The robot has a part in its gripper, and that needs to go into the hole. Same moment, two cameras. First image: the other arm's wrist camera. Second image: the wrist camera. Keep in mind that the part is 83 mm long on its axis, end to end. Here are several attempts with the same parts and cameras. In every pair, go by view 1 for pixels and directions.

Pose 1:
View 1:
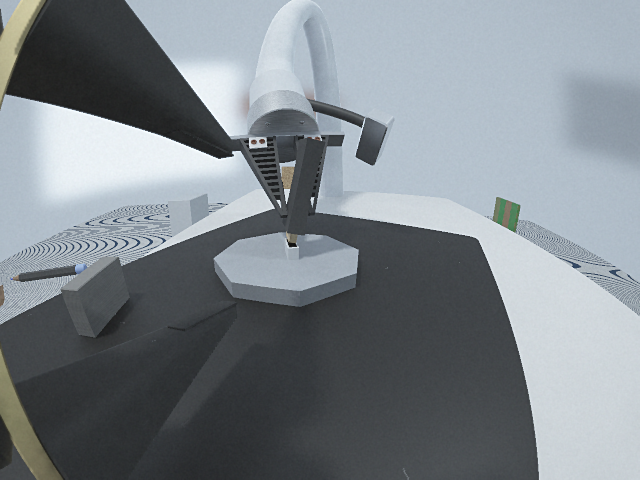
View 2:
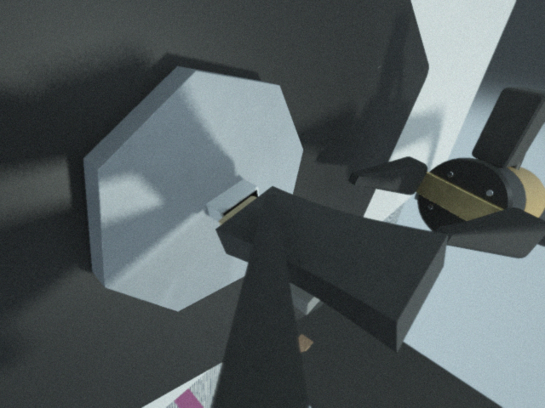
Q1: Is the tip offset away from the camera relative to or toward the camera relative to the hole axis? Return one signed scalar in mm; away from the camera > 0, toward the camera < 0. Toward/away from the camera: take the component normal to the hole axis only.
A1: +4.7
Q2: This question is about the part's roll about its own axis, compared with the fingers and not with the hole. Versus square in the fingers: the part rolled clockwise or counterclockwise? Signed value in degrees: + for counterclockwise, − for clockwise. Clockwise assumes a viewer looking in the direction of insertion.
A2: 0
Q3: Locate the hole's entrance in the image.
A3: (291, 242)
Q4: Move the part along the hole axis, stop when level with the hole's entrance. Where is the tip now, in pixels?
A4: (290, 240)
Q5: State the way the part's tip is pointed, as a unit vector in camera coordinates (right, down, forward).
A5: [-0.22, 0.93, 0.31]
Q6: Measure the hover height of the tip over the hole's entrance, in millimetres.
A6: 1.7 mm

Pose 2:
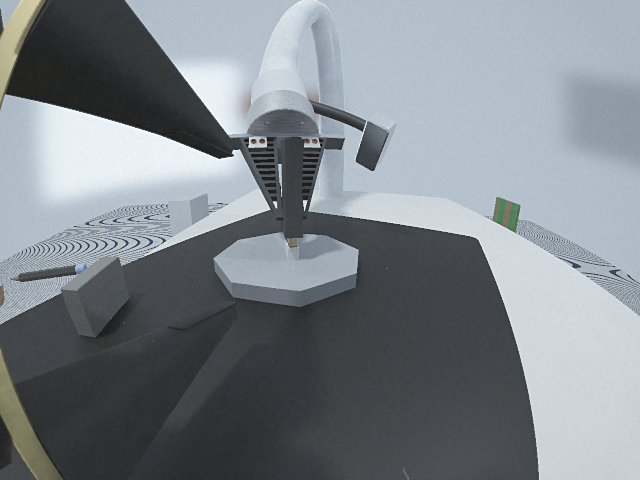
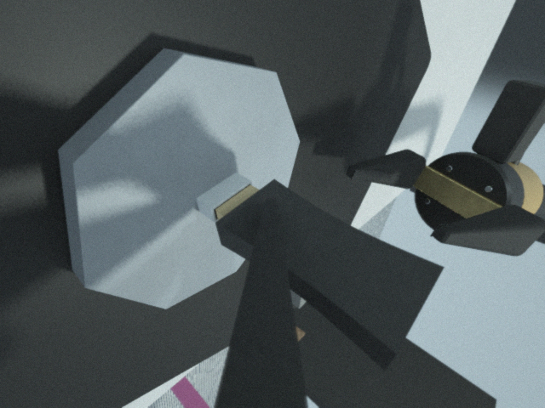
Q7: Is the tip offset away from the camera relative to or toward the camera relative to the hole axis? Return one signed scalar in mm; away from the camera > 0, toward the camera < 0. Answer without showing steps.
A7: 0.0
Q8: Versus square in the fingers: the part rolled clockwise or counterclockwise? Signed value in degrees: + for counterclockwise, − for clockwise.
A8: 0
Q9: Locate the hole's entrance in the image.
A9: (291, 242)
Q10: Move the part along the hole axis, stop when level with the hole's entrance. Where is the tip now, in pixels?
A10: (291, 242)
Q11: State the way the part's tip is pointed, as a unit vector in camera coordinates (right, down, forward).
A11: [-0.02, 0.94, 0.35]
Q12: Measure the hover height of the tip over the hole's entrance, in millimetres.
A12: 0.1 mm

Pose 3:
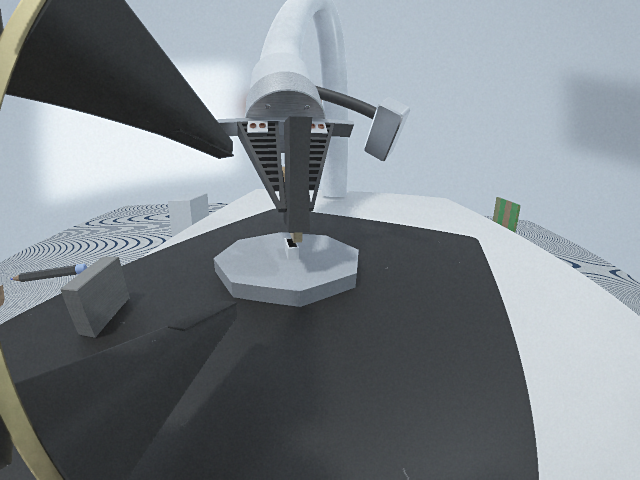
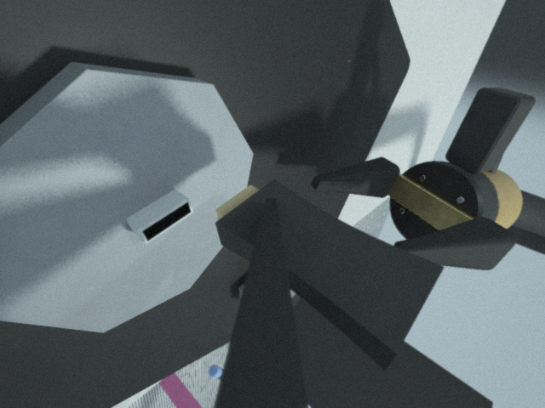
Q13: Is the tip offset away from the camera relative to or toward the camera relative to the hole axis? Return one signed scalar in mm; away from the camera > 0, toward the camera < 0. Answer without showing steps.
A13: -26.2
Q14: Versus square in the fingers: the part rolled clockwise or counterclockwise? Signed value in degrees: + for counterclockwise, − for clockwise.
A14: 0
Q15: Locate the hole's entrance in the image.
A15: (291, 242)
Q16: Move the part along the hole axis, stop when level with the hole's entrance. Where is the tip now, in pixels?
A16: (295, 254)
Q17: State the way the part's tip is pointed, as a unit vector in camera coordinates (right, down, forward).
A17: [-0.02, 0.94, 0.35]
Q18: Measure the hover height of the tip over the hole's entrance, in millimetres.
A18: 12.7 mm

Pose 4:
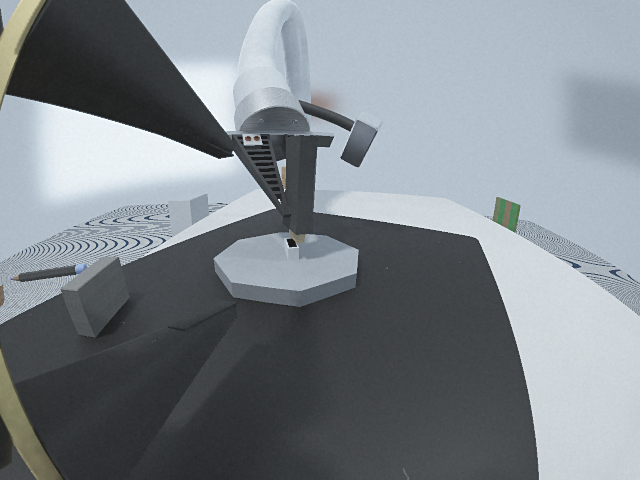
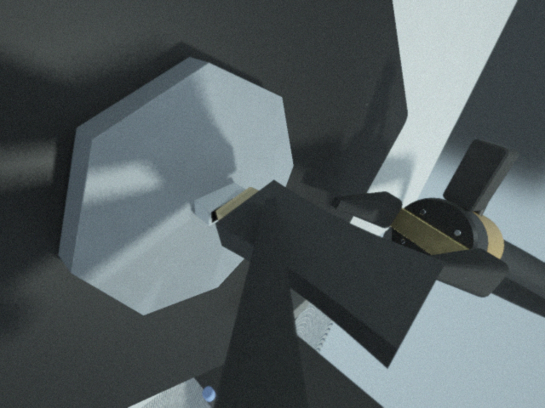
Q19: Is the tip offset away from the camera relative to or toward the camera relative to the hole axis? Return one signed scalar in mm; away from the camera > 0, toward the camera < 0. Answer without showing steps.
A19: +0.5
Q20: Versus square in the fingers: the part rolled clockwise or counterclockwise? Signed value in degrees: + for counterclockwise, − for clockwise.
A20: 0
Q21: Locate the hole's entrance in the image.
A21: (291, 242)
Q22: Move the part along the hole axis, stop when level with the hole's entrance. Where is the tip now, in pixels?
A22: (296, 242)
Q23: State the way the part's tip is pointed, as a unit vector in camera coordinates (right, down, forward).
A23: [-0.06, 0.94, 0.34]
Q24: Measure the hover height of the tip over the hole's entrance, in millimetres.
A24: 2.7 mm

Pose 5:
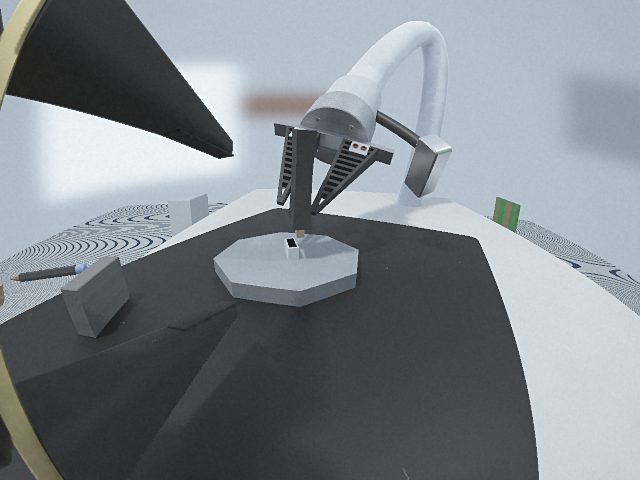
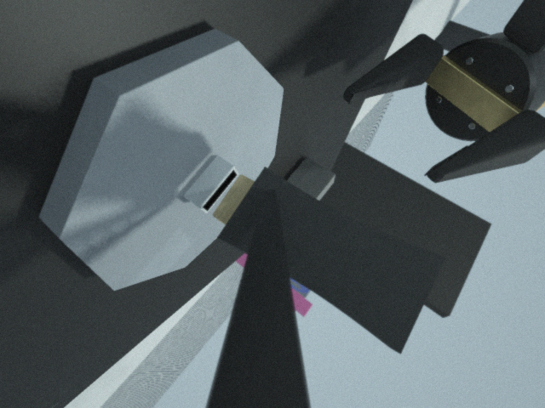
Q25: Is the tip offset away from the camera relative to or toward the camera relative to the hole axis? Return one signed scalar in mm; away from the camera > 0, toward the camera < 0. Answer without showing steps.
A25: +1.6
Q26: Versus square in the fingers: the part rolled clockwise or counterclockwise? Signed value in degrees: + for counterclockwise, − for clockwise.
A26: +26
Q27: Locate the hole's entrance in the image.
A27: (291, 242)
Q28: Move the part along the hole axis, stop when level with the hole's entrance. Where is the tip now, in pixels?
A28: (298, 241)
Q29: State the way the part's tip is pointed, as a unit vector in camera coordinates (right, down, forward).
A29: [-0.06, 0.90, 0.44]
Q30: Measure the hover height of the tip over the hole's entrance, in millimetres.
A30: 8.0 mm

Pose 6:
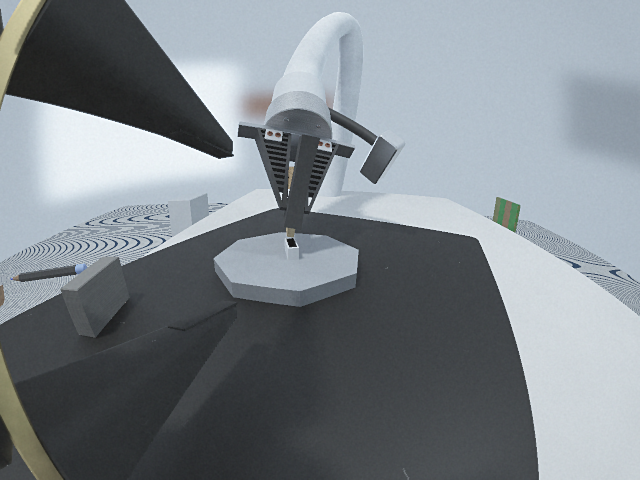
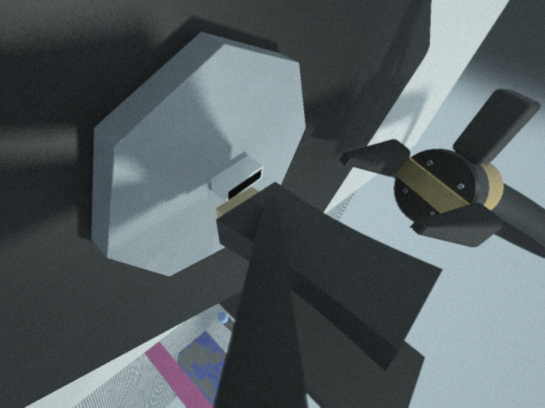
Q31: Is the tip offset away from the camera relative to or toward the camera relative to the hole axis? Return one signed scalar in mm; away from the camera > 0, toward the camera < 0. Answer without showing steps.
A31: +11.3
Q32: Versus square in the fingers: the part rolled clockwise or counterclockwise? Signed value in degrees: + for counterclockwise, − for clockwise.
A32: -5
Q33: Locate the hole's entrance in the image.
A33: (291, 242)
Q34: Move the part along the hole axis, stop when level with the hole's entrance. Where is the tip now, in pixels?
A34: (289, 238)
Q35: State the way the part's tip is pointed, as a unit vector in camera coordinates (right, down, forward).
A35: [-0.21, 0.93, 0.31]
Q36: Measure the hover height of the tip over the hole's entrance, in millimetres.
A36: 4.2 mm
